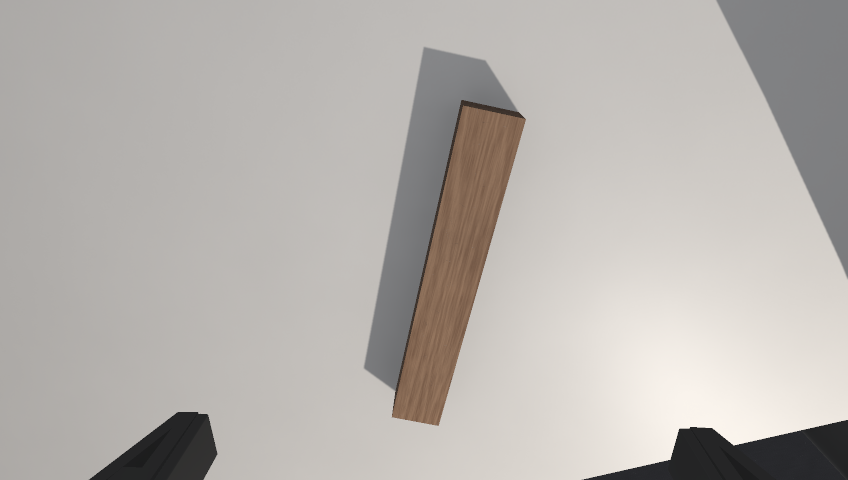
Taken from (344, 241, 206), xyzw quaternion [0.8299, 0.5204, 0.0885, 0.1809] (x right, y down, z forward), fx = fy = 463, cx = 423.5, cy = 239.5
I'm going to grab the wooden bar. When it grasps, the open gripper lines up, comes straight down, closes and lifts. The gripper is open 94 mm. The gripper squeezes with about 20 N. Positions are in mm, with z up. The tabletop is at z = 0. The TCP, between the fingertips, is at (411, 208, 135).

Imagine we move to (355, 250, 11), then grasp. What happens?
The fingers miss it, and close on air.

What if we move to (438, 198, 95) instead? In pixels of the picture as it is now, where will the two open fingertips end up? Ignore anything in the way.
(298, 400) and (604, 409)
